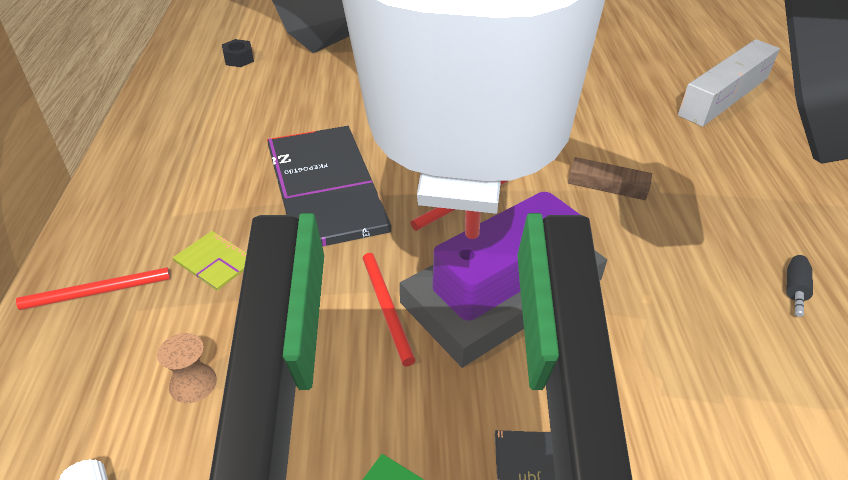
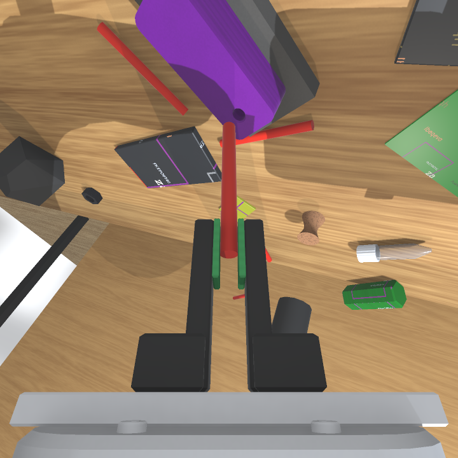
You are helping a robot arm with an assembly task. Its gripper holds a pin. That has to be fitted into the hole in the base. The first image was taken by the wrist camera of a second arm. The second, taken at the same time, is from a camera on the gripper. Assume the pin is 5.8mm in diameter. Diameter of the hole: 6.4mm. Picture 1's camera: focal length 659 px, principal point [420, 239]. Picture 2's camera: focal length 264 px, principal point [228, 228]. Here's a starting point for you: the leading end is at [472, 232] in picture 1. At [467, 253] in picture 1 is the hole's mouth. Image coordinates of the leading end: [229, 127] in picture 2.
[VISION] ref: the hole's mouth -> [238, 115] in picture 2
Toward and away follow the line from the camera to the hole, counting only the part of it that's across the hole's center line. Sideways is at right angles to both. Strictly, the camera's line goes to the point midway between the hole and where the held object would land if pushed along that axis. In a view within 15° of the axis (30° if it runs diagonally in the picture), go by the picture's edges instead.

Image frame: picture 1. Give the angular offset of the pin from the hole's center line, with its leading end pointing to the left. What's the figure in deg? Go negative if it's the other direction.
-1

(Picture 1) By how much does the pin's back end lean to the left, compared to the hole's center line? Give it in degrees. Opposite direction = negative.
1

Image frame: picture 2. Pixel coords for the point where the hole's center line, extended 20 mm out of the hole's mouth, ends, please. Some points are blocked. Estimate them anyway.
[222, 141]

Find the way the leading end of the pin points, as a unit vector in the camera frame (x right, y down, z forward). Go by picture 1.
[0.05, 0.43, 0.90]

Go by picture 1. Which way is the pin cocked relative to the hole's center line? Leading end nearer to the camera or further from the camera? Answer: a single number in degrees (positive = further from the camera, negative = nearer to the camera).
21

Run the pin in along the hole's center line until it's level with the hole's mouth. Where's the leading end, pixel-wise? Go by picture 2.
[237, 112]

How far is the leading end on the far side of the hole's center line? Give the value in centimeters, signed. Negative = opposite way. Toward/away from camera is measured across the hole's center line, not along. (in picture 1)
0.0

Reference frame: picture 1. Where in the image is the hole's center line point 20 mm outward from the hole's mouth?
[470, 217]

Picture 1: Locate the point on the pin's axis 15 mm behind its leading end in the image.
[472, 215]

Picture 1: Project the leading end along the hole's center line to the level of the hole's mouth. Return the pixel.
[470, 253]

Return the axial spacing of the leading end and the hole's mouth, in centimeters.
1.2 cm
